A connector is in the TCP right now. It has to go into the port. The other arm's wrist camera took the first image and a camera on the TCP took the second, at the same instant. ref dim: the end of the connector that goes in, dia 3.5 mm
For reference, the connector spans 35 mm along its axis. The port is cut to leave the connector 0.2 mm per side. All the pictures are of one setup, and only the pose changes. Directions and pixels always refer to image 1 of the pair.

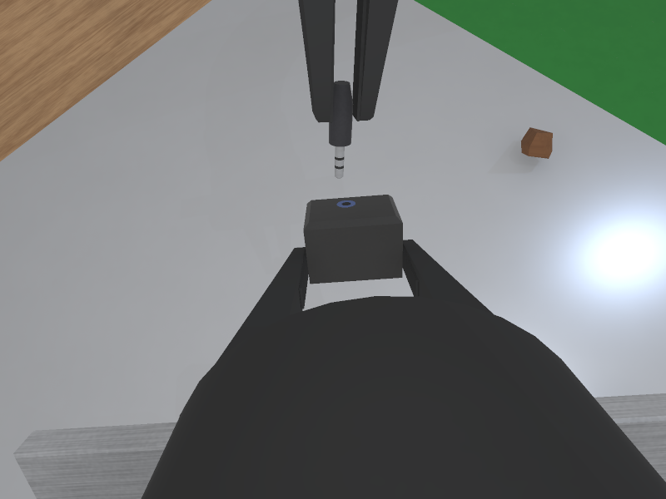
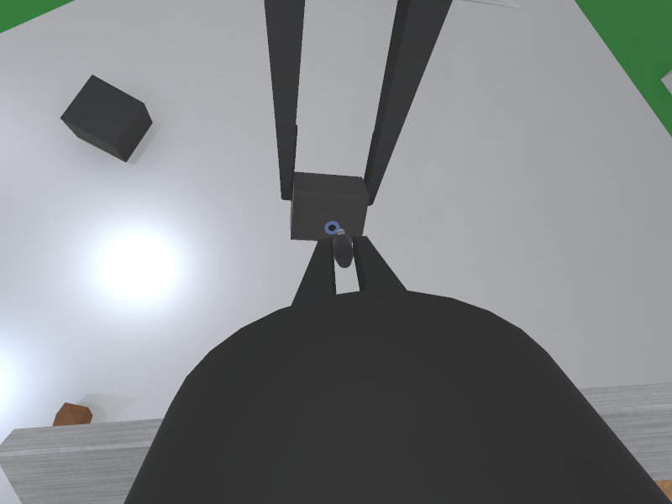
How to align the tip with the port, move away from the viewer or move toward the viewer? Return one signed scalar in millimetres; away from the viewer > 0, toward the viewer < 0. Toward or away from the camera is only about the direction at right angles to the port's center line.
5.6
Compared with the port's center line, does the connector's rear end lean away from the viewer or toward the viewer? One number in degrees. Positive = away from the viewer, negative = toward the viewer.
-9

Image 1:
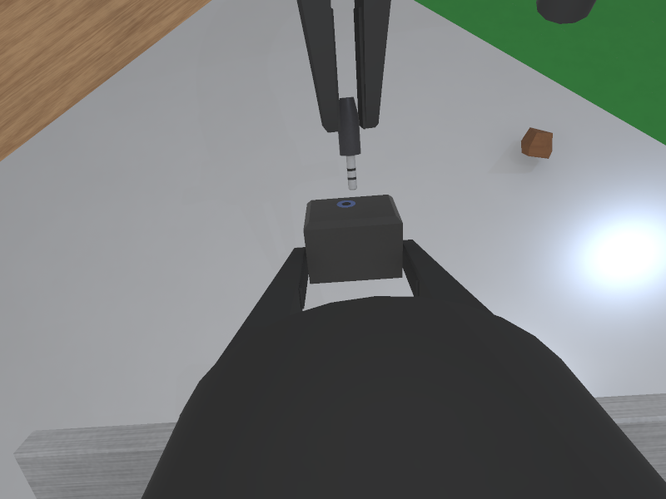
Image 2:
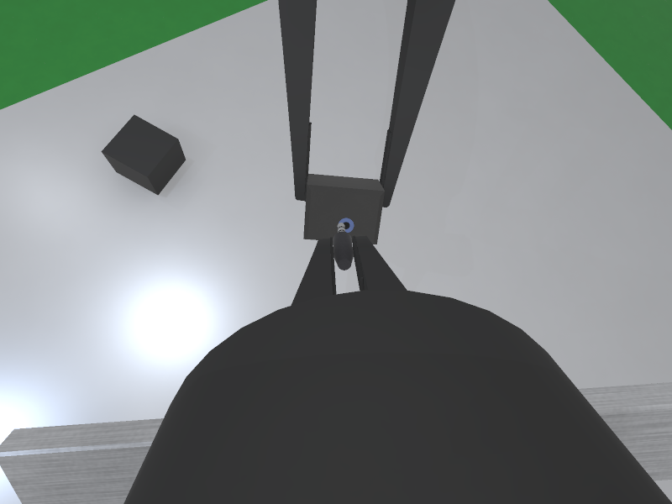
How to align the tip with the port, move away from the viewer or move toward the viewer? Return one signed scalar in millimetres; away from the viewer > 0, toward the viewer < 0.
2.2
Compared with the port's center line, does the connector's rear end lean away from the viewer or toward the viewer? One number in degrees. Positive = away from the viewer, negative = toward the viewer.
7

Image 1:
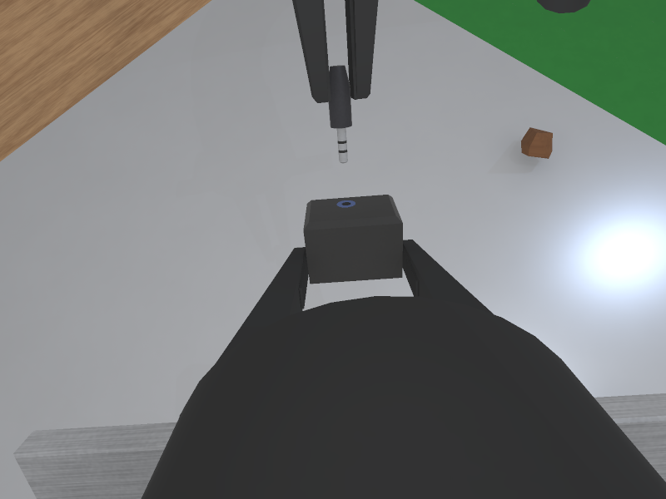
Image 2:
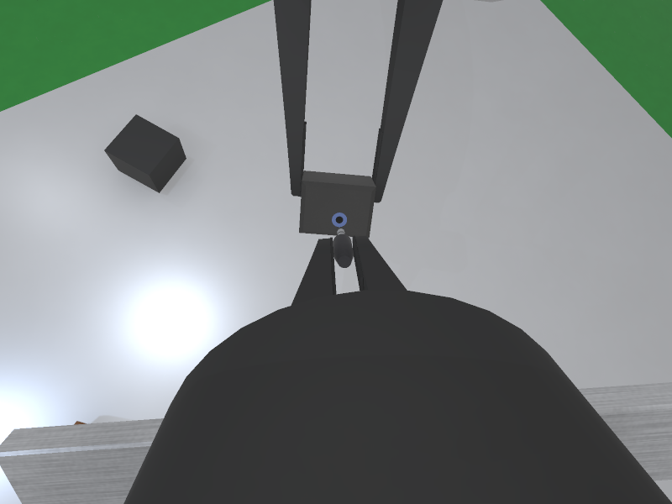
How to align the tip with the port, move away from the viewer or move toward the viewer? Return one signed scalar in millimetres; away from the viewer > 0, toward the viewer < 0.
0.0
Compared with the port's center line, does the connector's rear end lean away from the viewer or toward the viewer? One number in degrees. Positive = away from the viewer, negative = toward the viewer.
0

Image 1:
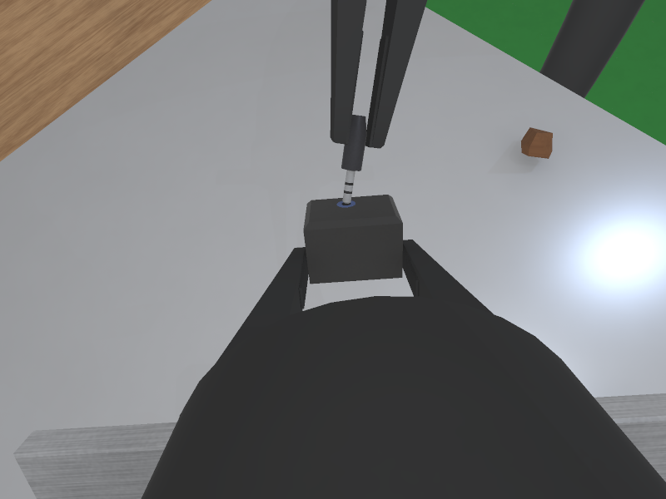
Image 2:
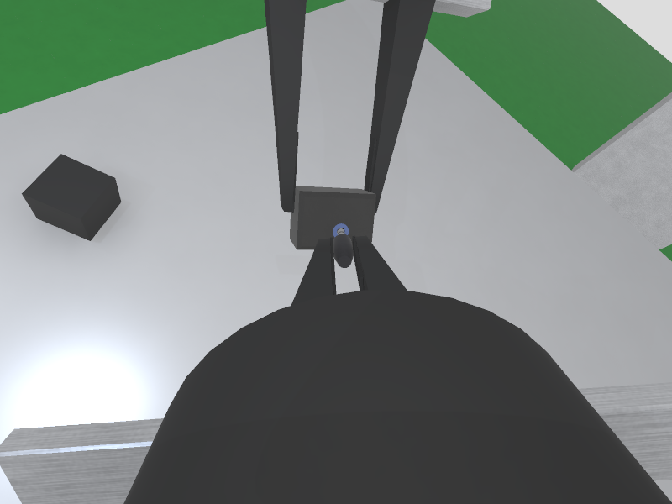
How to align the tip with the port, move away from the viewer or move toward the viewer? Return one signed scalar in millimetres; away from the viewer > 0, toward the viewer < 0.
0.1
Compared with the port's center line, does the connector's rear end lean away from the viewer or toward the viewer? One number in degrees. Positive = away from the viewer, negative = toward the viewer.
9

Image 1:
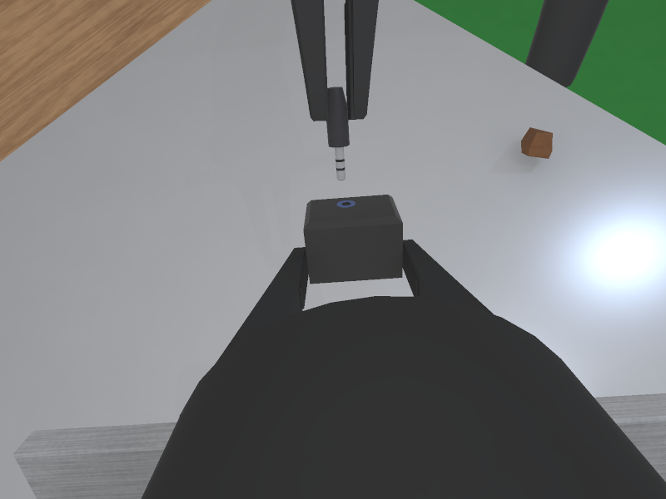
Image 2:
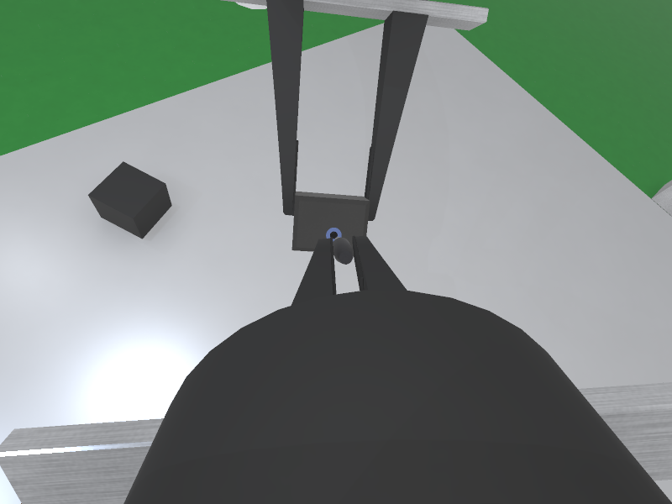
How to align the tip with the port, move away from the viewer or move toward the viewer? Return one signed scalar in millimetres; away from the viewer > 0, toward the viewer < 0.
-0.3
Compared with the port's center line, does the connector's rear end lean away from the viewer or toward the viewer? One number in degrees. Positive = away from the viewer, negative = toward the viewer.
0

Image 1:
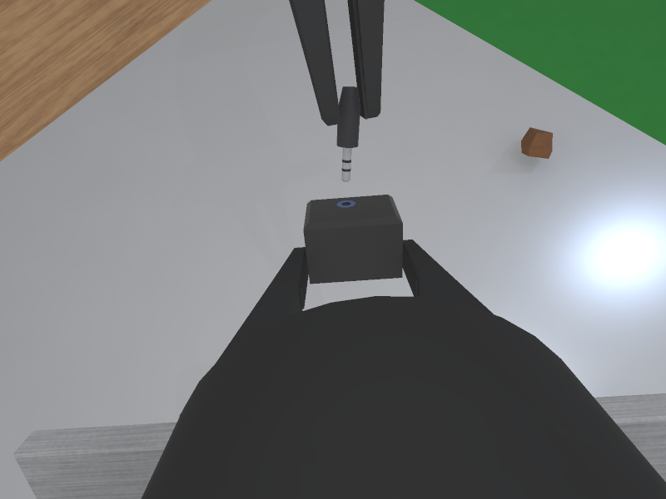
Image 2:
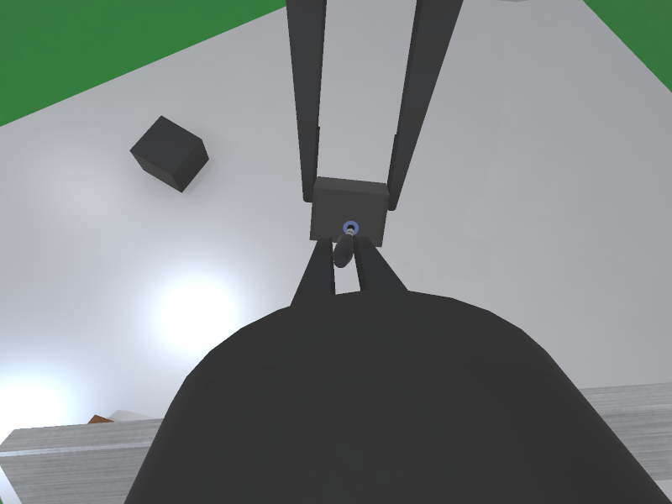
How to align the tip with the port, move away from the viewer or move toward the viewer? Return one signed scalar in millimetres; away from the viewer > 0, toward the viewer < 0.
2.1
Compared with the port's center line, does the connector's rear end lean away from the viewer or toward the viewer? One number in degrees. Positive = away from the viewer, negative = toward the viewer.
1
